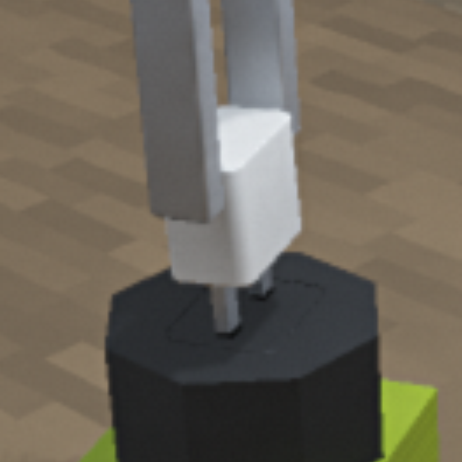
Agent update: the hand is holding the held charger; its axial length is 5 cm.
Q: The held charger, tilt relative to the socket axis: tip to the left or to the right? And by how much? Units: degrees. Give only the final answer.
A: right, 2°
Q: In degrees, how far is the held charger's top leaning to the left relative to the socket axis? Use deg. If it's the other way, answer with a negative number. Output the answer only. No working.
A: 2
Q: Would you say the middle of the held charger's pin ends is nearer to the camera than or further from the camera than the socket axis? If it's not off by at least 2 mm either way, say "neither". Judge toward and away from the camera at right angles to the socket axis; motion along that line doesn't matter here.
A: nearer
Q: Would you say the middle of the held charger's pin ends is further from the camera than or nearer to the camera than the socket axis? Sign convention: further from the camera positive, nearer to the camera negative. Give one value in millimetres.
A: -6.0
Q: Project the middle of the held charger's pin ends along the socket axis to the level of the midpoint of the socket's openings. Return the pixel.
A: [245, 322]
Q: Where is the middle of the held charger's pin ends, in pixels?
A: [244, 309]
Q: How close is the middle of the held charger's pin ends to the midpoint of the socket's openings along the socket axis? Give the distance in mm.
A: 4.1 mm
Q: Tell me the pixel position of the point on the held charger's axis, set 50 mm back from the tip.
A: [224, 137]
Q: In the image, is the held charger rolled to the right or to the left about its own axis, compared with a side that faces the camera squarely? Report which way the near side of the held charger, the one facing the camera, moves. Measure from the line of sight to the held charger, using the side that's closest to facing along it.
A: left
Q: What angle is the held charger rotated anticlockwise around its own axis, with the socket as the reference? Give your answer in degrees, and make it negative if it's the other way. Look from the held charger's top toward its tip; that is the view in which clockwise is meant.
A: 0
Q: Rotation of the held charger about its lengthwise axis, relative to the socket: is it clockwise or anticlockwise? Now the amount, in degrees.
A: 0°
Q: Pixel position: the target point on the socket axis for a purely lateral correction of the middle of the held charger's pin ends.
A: [244, 299]
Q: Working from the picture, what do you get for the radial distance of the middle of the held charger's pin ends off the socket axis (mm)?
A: 6.0 mm
